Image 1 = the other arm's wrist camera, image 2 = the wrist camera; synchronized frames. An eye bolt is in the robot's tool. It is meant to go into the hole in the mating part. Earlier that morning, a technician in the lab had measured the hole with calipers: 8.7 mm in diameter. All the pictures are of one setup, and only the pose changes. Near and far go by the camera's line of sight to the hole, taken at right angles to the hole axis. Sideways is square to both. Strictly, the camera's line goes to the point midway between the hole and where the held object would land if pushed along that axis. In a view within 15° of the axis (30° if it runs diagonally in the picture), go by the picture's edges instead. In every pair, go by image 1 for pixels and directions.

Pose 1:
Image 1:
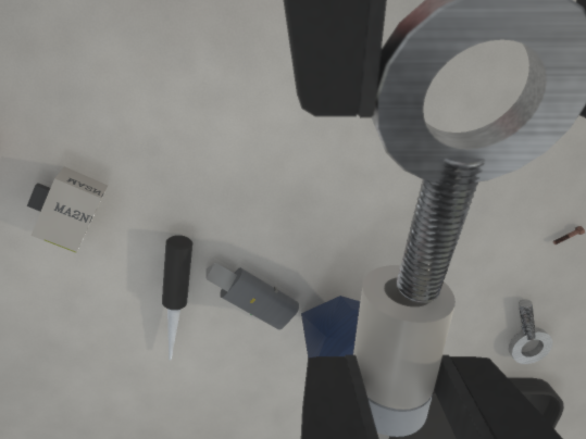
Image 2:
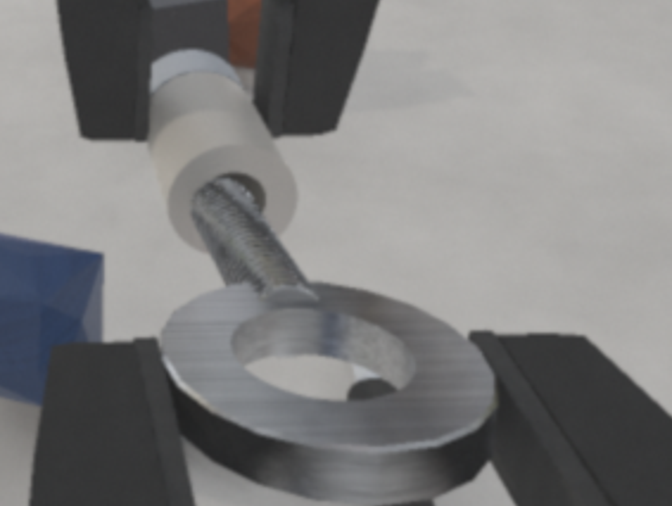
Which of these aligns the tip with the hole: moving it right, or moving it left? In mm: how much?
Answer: 1.5 mm left

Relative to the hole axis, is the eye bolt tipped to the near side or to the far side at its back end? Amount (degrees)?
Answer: 8.8° to the near side

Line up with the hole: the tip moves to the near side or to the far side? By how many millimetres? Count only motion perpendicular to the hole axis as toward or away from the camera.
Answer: 0.8 mm to the near side

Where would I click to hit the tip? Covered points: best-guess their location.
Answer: (417, 287)

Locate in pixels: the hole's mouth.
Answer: (407, 291)

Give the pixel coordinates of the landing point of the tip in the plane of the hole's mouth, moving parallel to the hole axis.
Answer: (416, 291)

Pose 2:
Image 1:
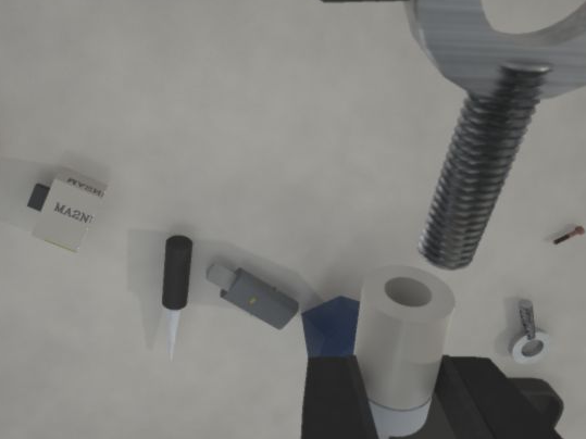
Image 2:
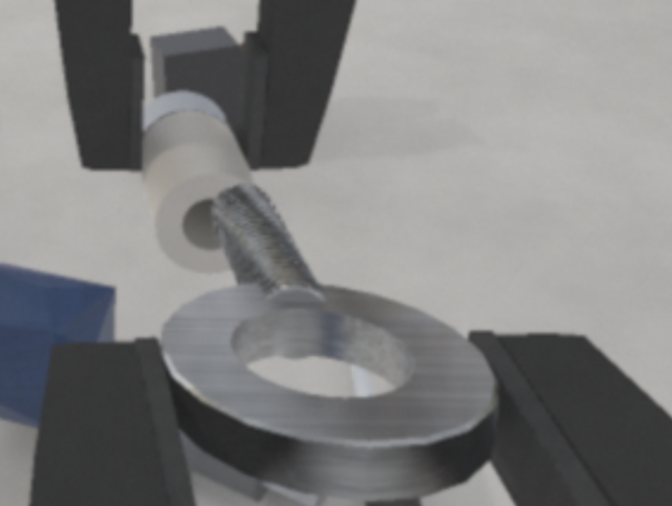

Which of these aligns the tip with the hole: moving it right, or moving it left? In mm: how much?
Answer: 4.3 mm left

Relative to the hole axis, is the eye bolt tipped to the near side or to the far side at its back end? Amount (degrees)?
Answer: 6.5° to the near side

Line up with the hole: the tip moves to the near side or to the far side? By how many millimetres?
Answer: 10.5 mm to the far side

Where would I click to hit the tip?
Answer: (443, 253)

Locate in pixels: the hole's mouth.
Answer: (407, 291)

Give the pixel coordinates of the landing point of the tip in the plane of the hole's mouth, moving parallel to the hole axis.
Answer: (425, 335)

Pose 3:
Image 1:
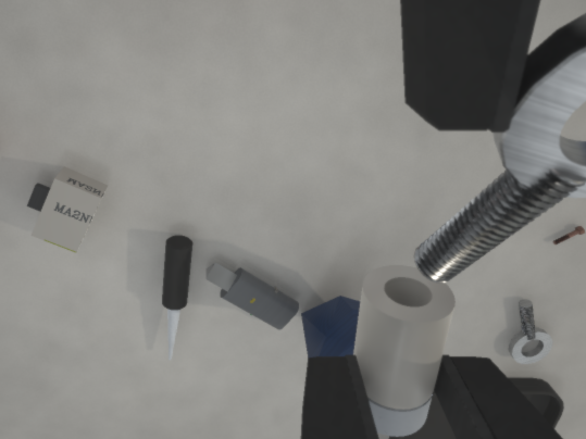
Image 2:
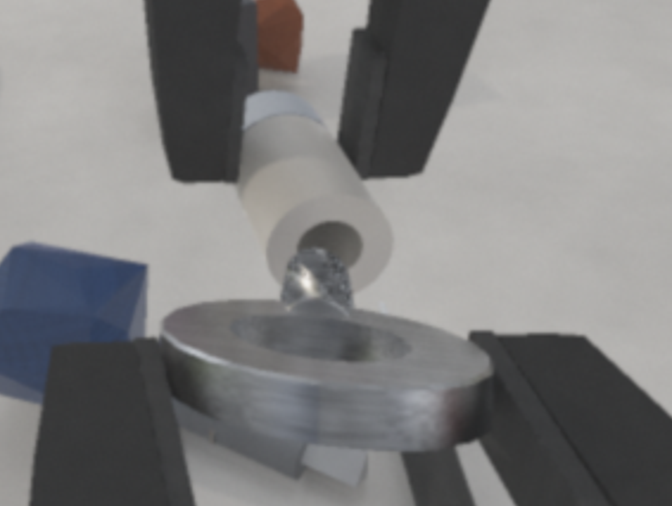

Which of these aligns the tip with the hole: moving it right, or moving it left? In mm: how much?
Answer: 3.2 mm left

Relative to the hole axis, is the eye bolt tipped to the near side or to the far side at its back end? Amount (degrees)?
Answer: 16.9° to the near side

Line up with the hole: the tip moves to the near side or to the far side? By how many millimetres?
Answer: 1.5 mm to the near side

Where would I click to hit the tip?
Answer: (432, 264)

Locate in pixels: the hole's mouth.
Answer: (407, 291)

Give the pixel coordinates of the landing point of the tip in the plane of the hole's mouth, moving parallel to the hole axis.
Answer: (426, 290)

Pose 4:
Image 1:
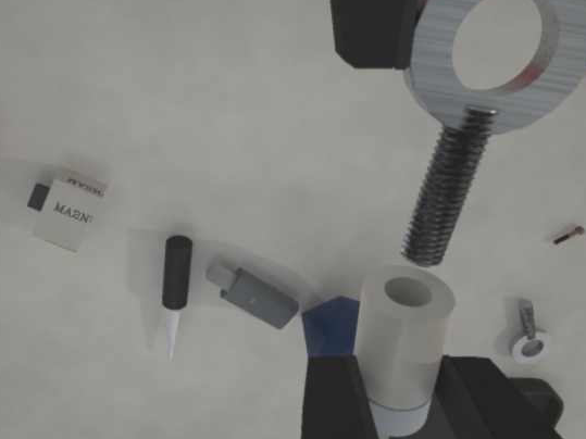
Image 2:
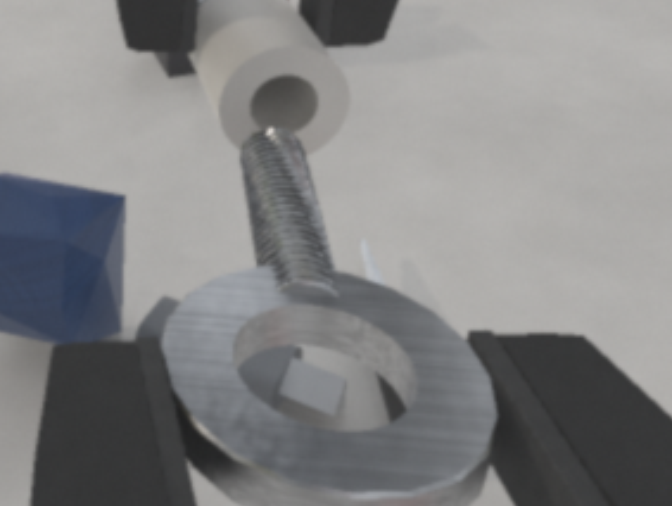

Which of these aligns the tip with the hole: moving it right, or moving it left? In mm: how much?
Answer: 0.9 mm left

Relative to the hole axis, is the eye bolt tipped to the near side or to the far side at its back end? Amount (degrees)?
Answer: 4.4° to the far side

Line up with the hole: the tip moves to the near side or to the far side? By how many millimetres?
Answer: 4.6 mm to the near side

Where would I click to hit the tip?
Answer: (419, 256)

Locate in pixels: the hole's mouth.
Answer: (407, 291)

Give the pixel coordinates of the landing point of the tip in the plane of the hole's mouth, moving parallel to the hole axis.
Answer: (415, 278)

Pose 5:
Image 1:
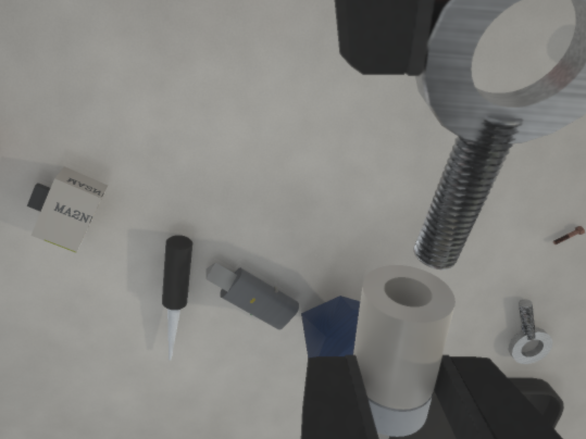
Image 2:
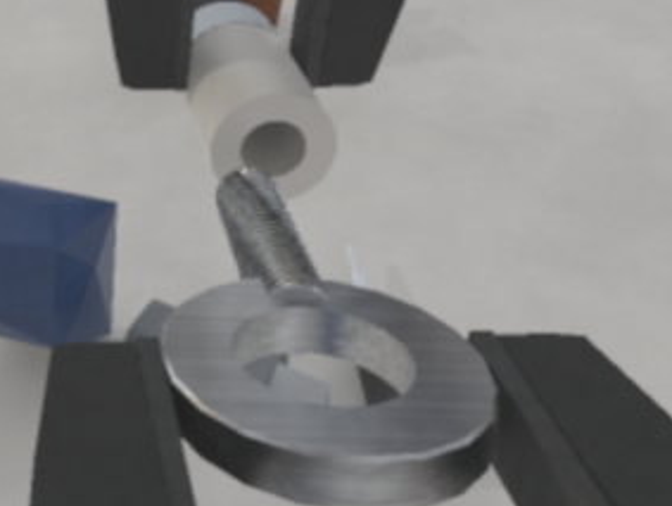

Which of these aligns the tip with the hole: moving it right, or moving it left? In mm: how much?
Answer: 3.3 mm left

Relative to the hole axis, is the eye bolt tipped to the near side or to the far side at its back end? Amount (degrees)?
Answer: 7.0° to the near side

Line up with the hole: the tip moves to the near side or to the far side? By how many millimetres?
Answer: 4.5 mm to the near side

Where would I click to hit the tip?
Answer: (434, 255)

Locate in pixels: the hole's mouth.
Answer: (407, 291)

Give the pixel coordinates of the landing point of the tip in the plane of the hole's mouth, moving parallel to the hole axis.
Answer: (428, 281)

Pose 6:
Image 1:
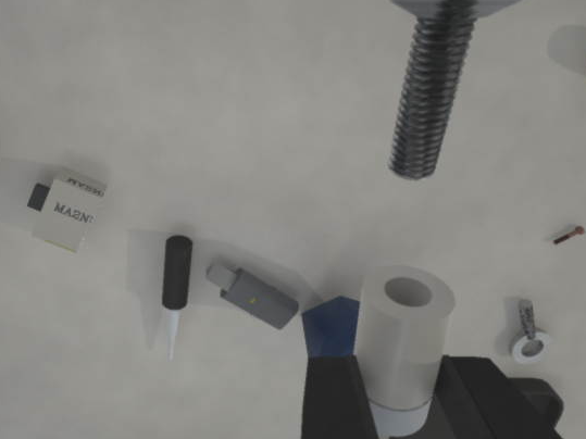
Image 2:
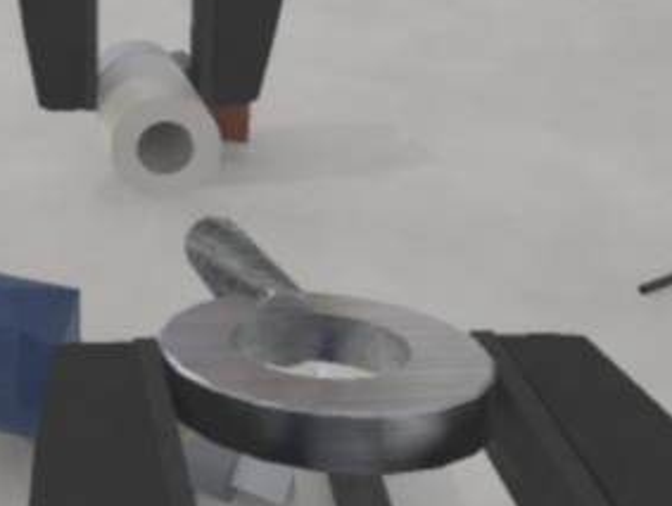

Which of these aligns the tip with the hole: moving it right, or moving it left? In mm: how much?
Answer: 3.2 mm right

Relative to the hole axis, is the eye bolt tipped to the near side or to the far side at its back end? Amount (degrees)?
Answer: 10.8° to the near side

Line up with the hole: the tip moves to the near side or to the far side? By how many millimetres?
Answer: 2.8 mm to the near side

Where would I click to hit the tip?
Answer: (410, 167)

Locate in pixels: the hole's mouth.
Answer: (407, 291)

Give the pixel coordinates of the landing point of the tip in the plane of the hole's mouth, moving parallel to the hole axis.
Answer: (392, 279)
